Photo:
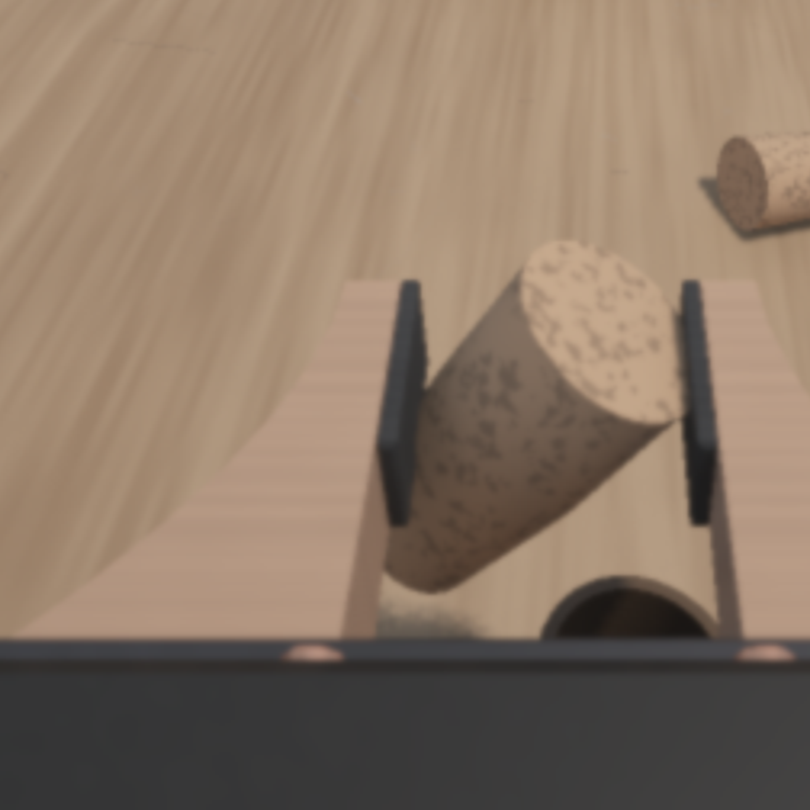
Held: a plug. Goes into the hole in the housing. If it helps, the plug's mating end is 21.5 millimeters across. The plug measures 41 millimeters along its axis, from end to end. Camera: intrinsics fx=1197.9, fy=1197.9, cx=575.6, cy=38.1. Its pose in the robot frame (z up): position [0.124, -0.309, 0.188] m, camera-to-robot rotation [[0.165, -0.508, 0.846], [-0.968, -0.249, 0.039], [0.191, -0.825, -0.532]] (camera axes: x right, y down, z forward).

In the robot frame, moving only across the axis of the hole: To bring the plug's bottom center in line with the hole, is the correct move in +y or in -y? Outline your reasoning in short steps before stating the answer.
Move right ≈ 30.6 mm, along [-0.07, -1.00, 0.00]
Move away from the camera ≈ -1.1 mm, along [1.00, -0.07, 0.00]
y: 30.6 × -1.0 + -1.1 × -0.07 = -30.5 mm
=> -y

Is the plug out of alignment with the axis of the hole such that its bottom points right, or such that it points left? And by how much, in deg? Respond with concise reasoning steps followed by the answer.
Bottom at (419, 527)
30 mm back along its center line: (555, 386)
If it were straight, that would be at (453, 358)
The difference has a component of 103.9 px right
At about 9.21 px/mm, that's 103.9 / 9.21 = 11.3 mm
Its tail end leans asin(11.3 / 30) = 22° that way, so its bottom points left
=> left, 22°

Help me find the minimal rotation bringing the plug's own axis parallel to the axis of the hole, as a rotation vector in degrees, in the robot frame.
[-22, -4, 0]

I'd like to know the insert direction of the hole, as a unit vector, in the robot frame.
[0.00, 0.00, -1.00]

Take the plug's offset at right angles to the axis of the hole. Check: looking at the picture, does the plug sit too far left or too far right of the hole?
Too far left

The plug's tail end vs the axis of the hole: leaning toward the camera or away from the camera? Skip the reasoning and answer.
away

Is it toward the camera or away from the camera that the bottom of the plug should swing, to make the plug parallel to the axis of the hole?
away

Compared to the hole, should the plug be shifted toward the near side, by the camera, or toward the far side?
Toward the near side, 1.1 mm.
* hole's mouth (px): (639, 673)
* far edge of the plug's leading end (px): (438, 477)
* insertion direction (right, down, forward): [-0.19, 0.82, 0.53]
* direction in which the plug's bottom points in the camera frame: [-0.56, 0.70, 0.45]
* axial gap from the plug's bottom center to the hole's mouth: 11.5 mm
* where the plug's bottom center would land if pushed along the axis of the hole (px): (408, 583)
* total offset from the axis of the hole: 30.6 mm
